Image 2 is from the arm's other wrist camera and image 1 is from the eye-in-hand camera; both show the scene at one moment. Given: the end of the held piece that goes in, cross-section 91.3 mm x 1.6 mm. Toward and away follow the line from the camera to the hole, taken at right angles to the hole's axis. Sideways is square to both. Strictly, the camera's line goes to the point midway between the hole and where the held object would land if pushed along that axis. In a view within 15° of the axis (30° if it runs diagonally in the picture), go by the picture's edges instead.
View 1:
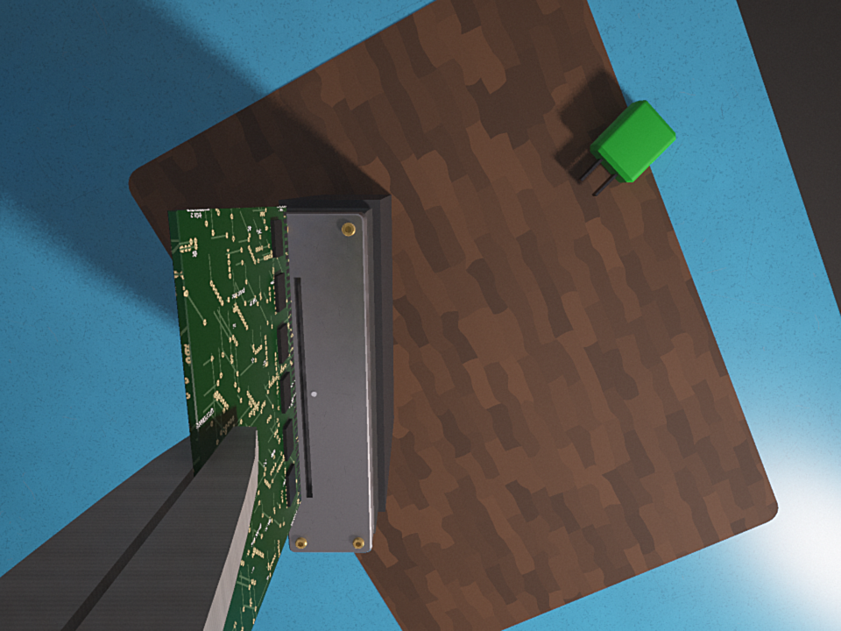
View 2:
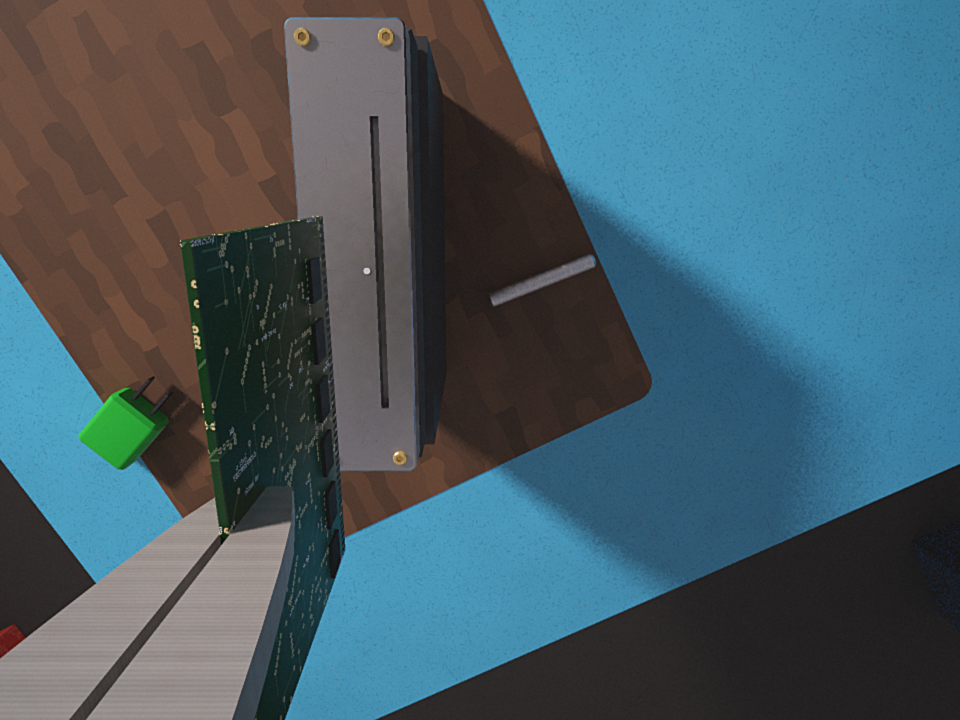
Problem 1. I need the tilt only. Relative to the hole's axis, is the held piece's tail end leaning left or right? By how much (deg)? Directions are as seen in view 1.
left, 1°
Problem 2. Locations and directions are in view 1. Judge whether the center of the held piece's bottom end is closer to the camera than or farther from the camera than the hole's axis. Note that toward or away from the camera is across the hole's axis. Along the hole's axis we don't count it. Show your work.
Leading end at [291, 362], hole at [303, 393]
Gap along the axis ≈ 43.4 mm
Pushed straight in, it lands at [317, 324]
Its miss has a component of 67.2 px closer to the camera
Scale that way ≈ 2.44 px/mm
Offset = 67.2 / 2.44 = 27.5 mm
=> closer
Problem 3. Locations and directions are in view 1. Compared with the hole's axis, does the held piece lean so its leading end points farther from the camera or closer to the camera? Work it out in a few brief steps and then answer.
Leading end at [291, 362]
30 mm back along its center line: [263, 399]
If it were straight, that would be at [263, 402]
The difference has a component of 3.2 px closer to the camera
At about 3.76 px/mm, that's 3.2 / 3.76 = 0.9 mm
Its tail end leans asin(0.9 / 30) = 2° that way, so its leading end points farther from the camera
=> farther
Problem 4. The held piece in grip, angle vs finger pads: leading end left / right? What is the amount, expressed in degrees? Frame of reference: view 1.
0°
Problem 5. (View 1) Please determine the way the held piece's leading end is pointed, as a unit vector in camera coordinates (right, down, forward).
[0.00, -0.22, 0.98]
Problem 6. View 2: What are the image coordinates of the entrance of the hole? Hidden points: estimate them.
[379, 270]
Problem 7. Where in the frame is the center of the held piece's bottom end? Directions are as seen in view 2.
[332, 396]
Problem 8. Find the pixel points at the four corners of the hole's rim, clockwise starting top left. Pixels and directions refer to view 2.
[369, 120], [378, 120], [389, 404], [381, 404]
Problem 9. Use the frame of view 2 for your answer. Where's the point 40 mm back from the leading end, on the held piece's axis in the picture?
[285, 464]
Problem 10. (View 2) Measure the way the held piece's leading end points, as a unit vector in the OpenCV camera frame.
[0.00, -0.28, 0.96]
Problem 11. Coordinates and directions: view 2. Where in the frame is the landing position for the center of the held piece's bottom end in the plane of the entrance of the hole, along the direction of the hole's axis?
[362, 356]
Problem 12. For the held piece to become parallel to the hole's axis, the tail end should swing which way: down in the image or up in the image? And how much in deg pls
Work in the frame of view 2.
up, 2°
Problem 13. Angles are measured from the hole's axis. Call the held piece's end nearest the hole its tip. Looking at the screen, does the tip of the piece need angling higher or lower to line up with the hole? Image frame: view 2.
Lower
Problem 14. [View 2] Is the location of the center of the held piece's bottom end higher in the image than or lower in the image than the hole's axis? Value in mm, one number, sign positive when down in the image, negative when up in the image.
28.1
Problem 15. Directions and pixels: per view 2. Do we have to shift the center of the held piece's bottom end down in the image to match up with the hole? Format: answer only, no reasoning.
no
